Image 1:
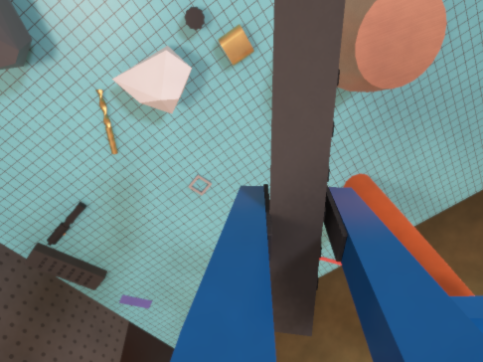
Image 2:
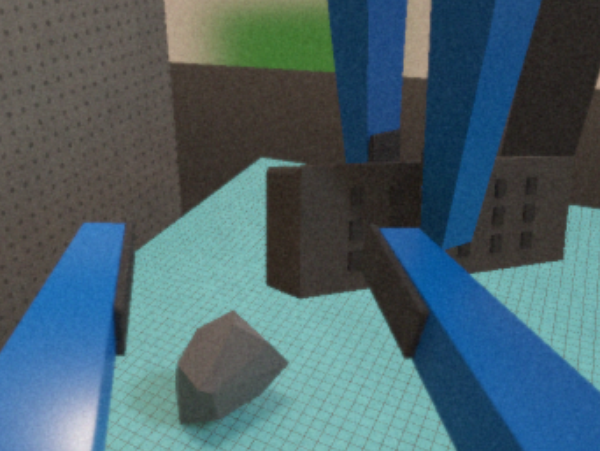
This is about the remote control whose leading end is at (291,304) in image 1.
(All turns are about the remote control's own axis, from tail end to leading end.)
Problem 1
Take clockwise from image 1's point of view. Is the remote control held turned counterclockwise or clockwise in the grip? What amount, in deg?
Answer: 10 degrees clockwise
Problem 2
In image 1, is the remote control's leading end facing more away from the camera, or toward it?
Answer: Away
